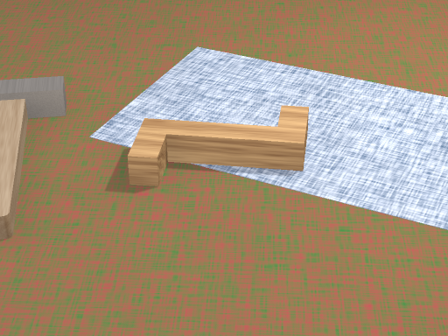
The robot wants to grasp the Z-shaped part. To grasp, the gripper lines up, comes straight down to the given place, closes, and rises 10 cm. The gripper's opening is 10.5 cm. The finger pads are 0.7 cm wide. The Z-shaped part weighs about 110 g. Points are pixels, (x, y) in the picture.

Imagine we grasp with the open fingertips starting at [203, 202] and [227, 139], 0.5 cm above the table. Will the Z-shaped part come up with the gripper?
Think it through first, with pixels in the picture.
Way in: clear.
The fingers overlap it by 2.4 cm from their tips.
Width at the pads: 2.6 cm
Once gripped, the pads press on it head-on.
Weight: about 110 g
Center of mass: [222, 144], 0.1 cm horizontally from the middle of where it's gripped
The pads can hold that.
Answer: Yes
